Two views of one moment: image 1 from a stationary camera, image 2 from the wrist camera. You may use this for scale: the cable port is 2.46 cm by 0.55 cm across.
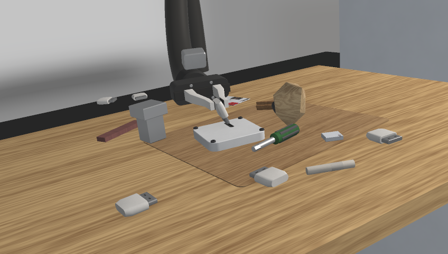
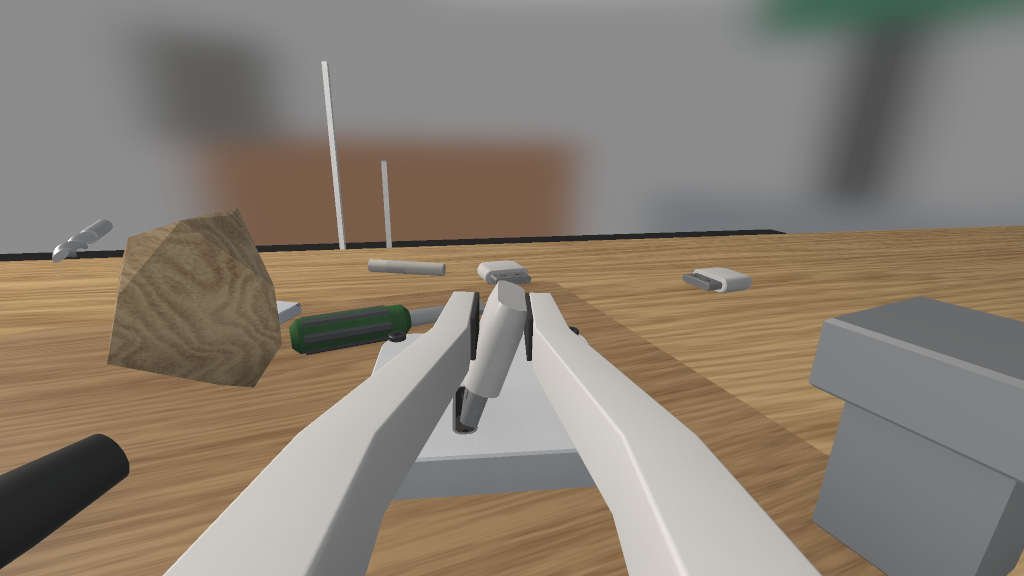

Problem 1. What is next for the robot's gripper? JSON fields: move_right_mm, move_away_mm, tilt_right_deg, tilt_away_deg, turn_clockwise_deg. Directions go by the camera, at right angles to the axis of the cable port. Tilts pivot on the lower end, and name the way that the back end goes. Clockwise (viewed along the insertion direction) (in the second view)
{"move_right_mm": -1.9, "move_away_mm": 5.0, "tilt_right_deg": -19, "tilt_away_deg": 0, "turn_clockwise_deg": -6}
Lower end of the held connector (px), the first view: (226, 121)
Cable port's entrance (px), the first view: (229, 124)
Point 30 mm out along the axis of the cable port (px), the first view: (226, 104)
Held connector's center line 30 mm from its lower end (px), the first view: (218, 103)
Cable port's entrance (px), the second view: (464, 407)
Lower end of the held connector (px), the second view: (471, 403)
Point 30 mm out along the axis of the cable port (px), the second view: (463, 315)
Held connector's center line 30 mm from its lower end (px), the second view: (505, 310)
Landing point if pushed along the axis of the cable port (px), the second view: (471, 417)
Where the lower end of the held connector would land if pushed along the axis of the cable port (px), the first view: (226, 124)
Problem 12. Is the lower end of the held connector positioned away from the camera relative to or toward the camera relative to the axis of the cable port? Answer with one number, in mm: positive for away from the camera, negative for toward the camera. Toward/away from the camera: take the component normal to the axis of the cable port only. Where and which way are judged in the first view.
4.0
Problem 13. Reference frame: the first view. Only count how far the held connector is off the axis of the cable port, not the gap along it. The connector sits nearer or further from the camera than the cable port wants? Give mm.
Further, 4.0 mm.
